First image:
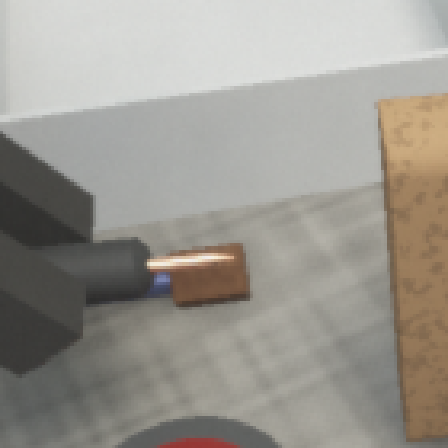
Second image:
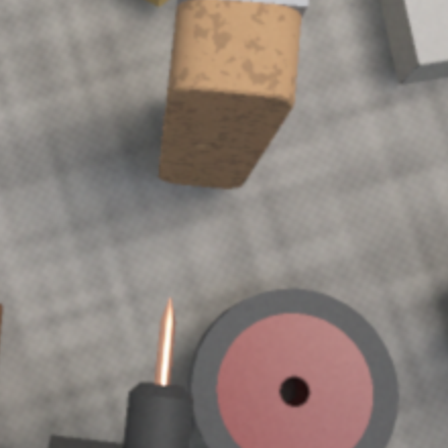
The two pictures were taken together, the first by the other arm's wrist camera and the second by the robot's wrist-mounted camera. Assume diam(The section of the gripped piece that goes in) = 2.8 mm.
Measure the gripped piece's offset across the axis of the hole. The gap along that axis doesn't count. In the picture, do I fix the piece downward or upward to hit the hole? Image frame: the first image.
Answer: Fix it downward in the picture.
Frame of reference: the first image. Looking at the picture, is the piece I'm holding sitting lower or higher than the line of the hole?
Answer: higher
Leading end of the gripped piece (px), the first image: [232, 257]
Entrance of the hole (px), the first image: [391, 267]
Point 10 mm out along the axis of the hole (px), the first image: [339, 273]
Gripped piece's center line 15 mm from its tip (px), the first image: [151, 266]
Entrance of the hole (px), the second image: [205, 145]
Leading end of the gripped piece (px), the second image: [170, 298]
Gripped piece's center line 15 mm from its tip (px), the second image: [162, 382]
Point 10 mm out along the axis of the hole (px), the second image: [200, 196]
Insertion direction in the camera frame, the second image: [0.11, -0.98, 0.17]
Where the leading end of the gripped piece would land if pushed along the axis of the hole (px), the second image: [186, 138]
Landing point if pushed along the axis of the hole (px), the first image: [388, 239]
